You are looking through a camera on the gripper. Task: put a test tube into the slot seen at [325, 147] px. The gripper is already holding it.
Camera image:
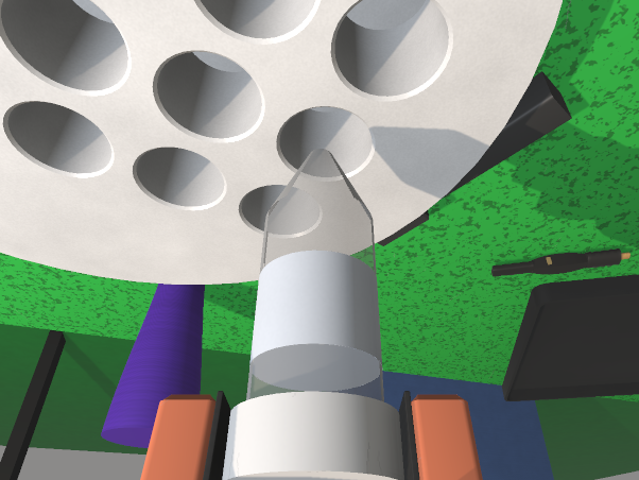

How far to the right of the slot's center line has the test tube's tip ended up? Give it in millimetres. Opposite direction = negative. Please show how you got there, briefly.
Leading end at (320, 157), slot at (325, 147)
Gap along the axis ≈ 20.1 mm
Pushed straight in, it lands at (321, 111)
Its miss has a component of 4.6 px left
Scale that way ≈ 3.14 px/mm
Offset = 4.6 / 3.14 = 1.5 mm
Answer: -1.5
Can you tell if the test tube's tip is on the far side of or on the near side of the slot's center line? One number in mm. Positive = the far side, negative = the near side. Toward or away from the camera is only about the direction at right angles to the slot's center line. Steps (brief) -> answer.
Leading end at (320, 157), slot at (325, 147)
Gap along the axis ≈ 20.1 mm
Pushed straight in, it lands at (321, 111)
Its miss has a component of 35.9 px to the near side
Scale that way ≈ 2.48 px/mm
Offset = 35.9 / 2.48 = 14.5 mm
Answer: -14.5
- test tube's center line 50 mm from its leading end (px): (317, 318)
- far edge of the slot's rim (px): (325, 179)
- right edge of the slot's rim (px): (371, 148)
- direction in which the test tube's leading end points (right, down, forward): [0.00, -0.83, 0.57]
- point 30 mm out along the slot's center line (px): (324, 217)
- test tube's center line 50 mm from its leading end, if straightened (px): (317, 318)
